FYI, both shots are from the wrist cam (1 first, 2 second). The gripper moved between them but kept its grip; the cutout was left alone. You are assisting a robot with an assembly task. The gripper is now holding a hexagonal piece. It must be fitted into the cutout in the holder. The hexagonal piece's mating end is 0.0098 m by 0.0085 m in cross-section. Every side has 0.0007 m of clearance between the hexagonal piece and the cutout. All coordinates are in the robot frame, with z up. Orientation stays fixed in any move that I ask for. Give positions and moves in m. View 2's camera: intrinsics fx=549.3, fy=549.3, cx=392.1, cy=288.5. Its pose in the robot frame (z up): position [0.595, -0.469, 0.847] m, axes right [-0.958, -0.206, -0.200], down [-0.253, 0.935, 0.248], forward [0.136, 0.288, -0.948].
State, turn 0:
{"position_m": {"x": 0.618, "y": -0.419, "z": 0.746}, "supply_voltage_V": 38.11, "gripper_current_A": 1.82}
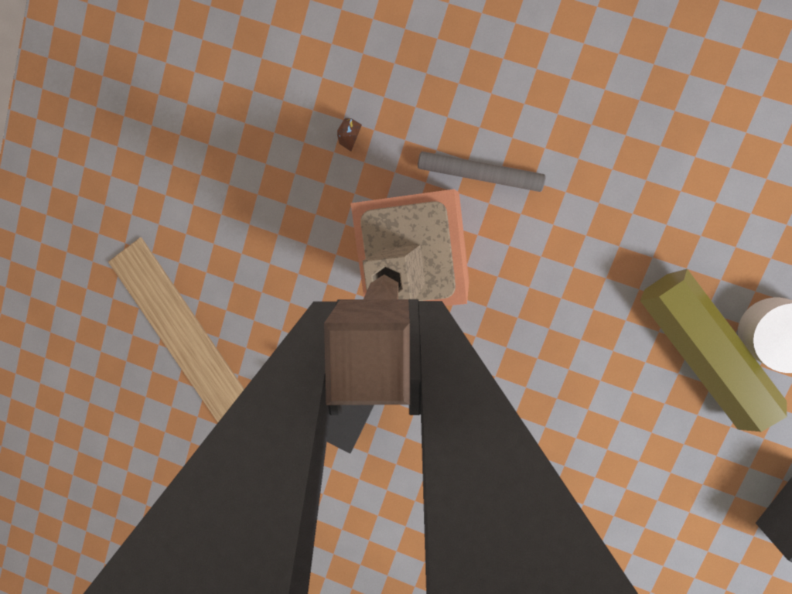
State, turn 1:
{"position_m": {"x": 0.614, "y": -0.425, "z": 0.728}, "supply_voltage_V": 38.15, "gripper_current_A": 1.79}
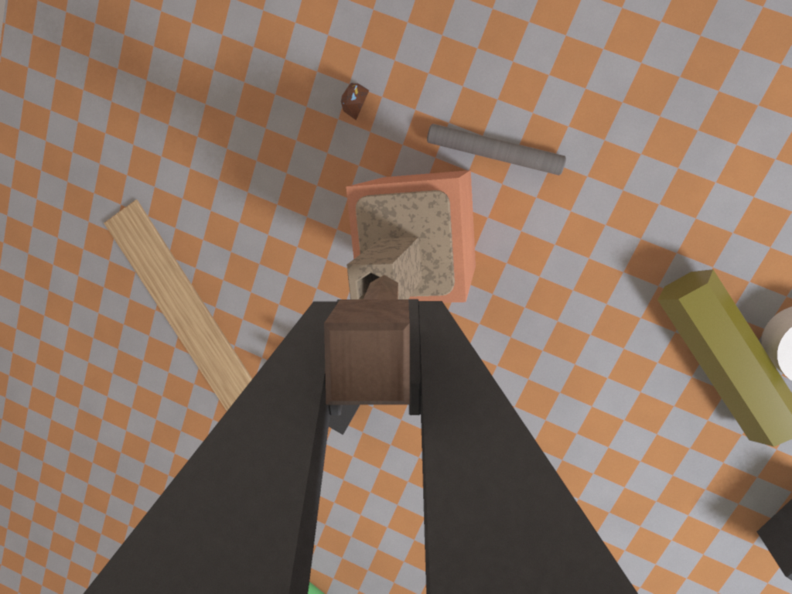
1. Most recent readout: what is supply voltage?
38.15 V
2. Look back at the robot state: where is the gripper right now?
{"x": 0.614, "y": -0.425, "z": 0.728}
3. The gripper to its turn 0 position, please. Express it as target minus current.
{"x": 0.004, "y": 0.006, "z": 0.018}
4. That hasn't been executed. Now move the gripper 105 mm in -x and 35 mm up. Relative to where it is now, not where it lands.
{"x": -0.105, "y": 0.000, "z": 0.035}
